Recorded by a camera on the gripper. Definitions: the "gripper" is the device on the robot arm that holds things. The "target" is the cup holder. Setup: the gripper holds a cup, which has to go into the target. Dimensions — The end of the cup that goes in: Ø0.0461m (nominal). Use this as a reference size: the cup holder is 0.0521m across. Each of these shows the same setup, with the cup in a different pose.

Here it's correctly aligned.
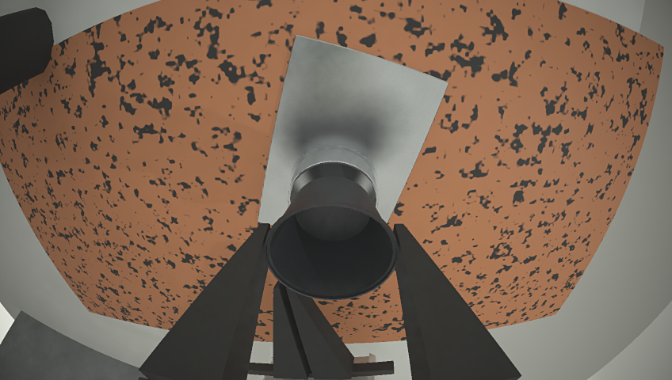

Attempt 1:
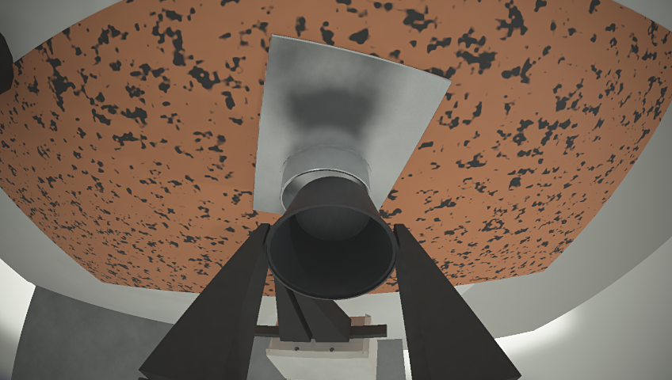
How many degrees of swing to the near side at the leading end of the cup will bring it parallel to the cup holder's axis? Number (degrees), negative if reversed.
17
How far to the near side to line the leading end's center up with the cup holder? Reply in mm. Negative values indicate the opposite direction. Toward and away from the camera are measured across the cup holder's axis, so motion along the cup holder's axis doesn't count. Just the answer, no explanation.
-1.7
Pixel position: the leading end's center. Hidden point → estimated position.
[332, 211]
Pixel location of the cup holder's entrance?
[325, 201]

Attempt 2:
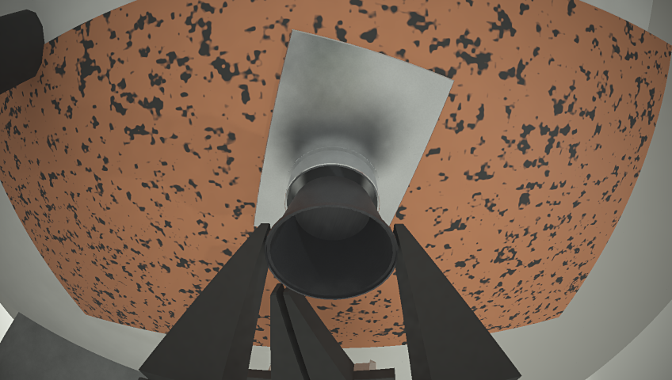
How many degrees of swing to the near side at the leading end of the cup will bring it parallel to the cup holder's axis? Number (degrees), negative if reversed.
0
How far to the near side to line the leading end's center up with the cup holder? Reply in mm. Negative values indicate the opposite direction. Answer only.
2.8
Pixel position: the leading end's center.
[332, 210]
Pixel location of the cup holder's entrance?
[332, 206]
